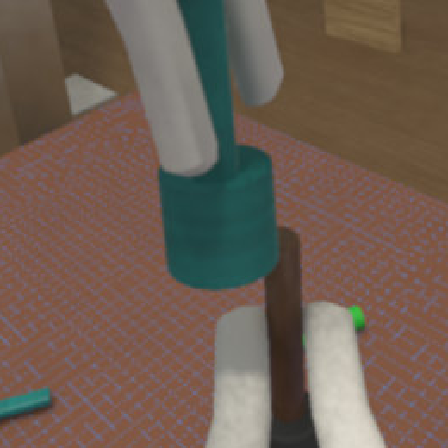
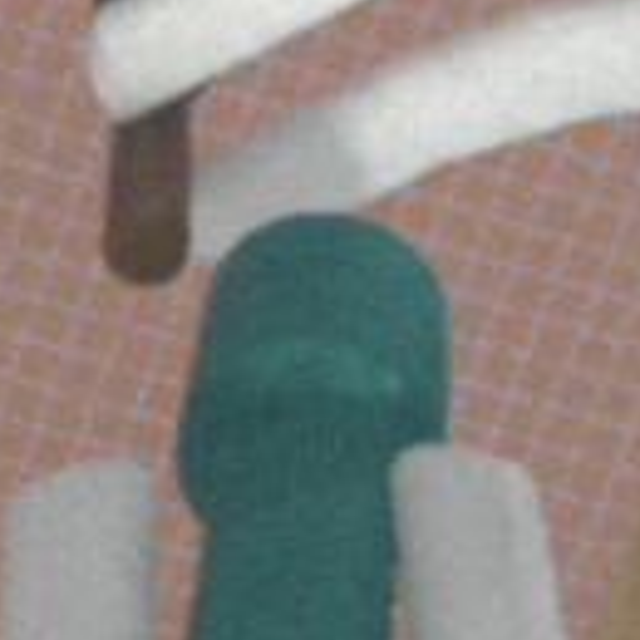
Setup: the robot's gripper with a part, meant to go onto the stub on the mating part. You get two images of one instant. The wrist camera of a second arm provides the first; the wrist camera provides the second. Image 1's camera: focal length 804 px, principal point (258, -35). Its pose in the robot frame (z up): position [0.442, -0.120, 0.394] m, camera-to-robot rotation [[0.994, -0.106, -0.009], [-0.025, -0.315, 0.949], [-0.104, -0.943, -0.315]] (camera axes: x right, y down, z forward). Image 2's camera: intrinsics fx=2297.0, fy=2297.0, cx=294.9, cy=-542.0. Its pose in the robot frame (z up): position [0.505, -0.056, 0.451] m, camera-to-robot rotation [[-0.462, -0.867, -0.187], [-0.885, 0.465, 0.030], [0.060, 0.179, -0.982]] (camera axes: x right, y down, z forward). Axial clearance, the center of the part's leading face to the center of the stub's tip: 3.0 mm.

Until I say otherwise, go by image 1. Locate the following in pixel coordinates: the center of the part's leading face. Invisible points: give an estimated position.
(223, 259)
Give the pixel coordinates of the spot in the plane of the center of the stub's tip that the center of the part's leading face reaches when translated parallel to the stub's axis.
(224, 277)
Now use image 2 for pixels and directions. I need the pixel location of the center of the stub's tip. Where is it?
(145, 250)
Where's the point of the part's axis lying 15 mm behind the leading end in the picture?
(307, 478)
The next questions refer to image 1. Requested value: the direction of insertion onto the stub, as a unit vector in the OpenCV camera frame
[0.04, 0.95, 0.32]
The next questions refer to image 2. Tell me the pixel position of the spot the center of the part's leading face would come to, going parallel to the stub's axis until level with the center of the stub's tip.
(324, 296)
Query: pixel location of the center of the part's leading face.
(326, 320)
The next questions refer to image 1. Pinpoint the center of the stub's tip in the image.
(280, 235)
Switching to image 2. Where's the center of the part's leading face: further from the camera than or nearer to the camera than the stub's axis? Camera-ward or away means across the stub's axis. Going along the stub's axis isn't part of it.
further
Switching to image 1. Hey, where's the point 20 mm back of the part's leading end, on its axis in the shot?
(210, 119)
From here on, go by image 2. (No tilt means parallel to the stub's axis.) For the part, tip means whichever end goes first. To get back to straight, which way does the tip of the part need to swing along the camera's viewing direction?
Away from the camera
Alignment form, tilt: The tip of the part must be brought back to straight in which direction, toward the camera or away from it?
The tip must be brought back 5° away from the camera.
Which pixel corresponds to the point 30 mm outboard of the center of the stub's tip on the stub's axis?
(130, 532)
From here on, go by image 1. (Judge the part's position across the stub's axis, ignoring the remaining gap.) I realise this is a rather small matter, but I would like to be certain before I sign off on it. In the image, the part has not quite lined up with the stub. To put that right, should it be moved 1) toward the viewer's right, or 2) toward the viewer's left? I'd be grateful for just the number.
1
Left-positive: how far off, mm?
8.3 mm
